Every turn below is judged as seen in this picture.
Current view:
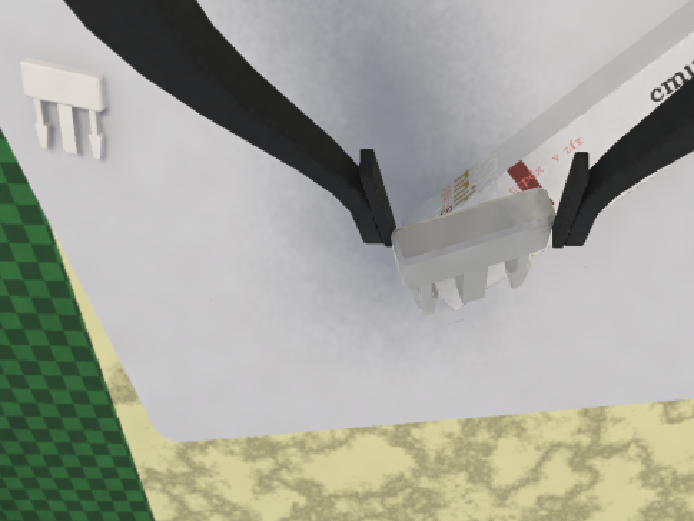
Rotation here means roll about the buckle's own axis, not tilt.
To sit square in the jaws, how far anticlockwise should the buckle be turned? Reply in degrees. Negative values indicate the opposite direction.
-19
